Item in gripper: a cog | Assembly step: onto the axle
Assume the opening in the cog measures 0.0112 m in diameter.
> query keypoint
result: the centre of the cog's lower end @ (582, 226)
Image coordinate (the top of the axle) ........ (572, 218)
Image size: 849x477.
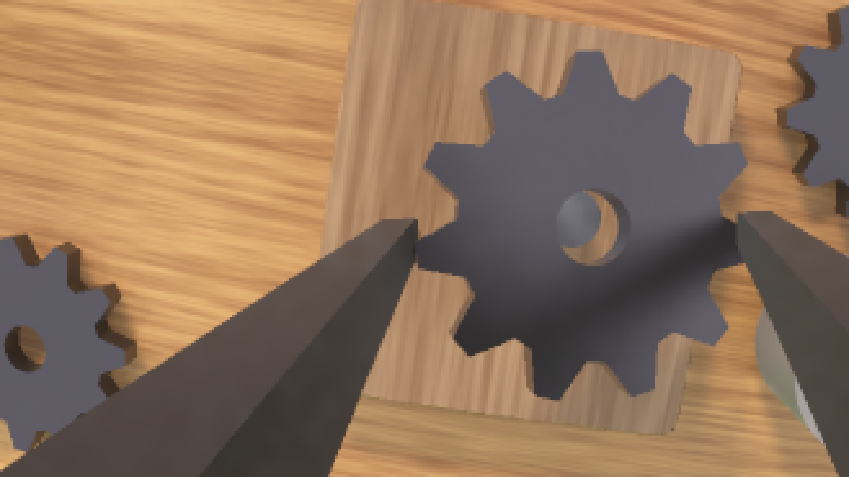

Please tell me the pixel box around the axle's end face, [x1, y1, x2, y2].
[542, 189, 601, 247]

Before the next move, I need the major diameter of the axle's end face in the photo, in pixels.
59 px

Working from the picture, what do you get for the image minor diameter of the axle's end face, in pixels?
58 px

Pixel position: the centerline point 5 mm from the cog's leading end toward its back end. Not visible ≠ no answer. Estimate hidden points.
(589, 227)

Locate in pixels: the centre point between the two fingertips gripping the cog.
(577, 230)

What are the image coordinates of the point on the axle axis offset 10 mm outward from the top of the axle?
(578, 227)

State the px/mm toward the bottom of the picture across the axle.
6.3

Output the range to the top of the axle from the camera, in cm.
15.1 cm

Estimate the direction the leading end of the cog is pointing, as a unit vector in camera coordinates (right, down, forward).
[-0.18, 0.03, 0.98]

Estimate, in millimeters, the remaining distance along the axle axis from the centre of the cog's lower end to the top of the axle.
Unclear when looking along the axis: about 1 to 17 mm. A look from the side would settle it.

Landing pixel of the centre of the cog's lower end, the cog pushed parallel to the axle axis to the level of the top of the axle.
(579, 222)

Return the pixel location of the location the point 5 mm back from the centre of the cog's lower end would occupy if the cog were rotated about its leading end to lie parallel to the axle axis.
(586, 231)

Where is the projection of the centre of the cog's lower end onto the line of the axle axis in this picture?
(574, 222)

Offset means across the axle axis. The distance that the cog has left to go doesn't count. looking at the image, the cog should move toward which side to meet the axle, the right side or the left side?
the left side

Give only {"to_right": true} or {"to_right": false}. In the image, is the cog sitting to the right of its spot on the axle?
{"to_right": true}

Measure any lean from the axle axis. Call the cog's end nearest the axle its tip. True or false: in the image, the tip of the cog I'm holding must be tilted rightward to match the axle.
True

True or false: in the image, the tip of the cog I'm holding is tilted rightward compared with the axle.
False

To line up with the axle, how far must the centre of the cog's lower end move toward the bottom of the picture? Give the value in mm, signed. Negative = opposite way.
-0.8
